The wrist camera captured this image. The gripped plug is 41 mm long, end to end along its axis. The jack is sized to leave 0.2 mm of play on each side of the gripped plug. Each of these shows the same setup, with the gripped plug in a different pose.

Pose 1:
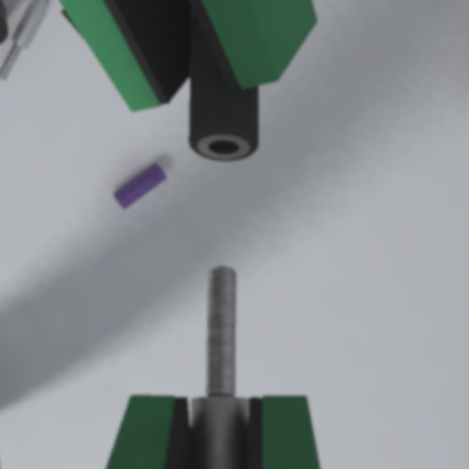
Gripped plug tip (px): (222, 268)
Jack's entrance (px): (223, 147)

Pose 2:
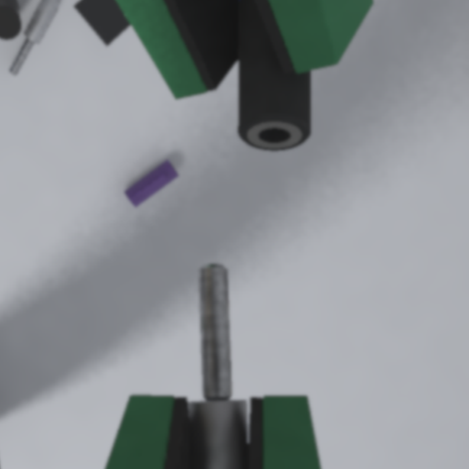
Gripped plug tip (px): (212, 265)
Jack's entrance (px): (274, 135)

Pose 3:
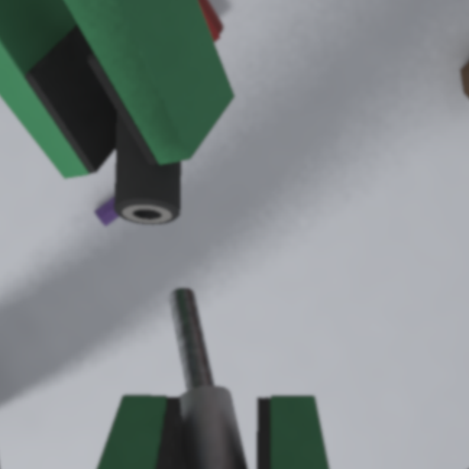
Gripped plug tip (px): (181, 292)
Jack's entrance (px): (147, 214)

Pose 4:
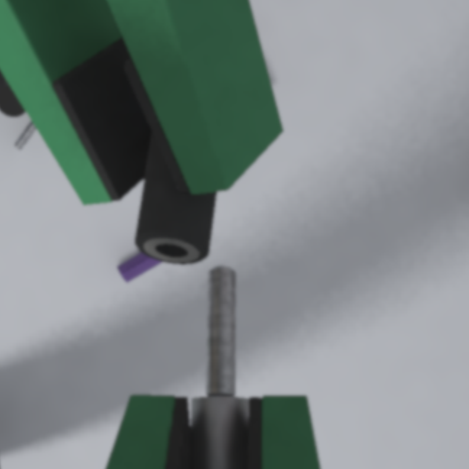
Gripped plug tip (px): (222, 268)
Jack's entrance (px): (171, 250)

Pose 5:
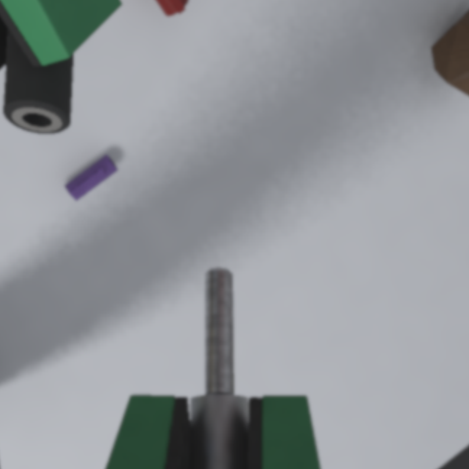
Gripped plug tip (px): (218, 270)
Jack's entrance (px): (37, 119)

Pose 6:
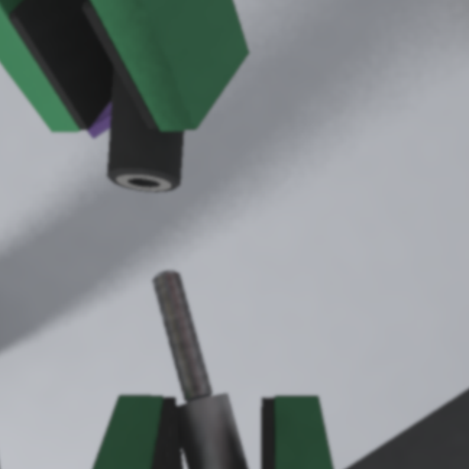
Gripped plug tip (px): (165, 273)
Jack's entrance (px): (143, 182)

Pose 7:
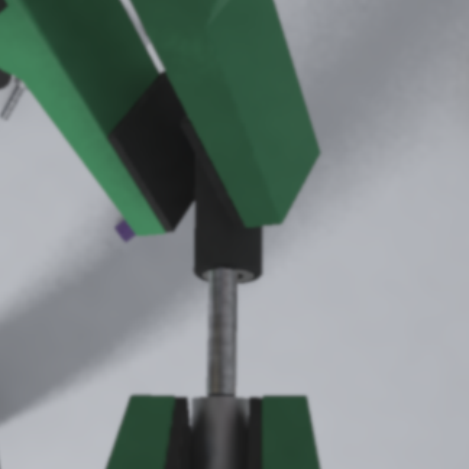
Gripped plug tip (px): (223, 268)
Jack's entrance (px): (228, 275)

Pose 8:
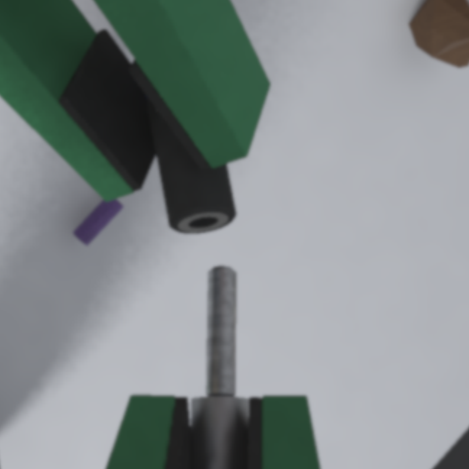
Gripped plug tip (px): (222, 268)
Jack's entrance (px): (203, 222)
